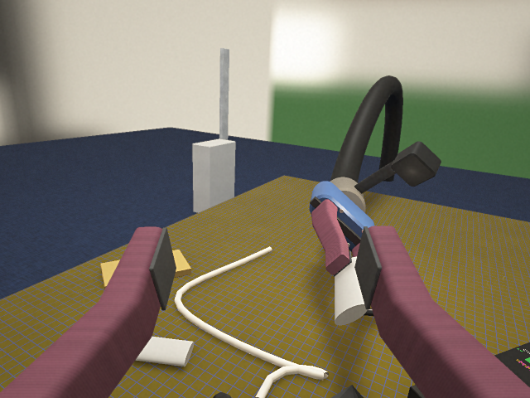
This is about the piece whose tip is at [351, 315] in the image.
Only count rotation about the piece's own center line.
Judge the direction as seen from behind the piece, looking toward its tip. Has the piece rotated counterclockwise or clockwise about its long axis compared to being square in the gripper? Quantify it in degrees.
Counterclockwise, 8 deg

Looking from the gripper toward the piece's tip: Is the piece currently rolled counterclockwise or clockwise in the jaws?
Counterclockwise

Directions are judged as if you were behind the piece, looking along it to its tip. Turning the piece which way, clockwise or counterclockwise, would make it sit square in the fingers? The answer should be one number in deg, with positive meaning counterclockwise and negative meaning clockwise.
-8
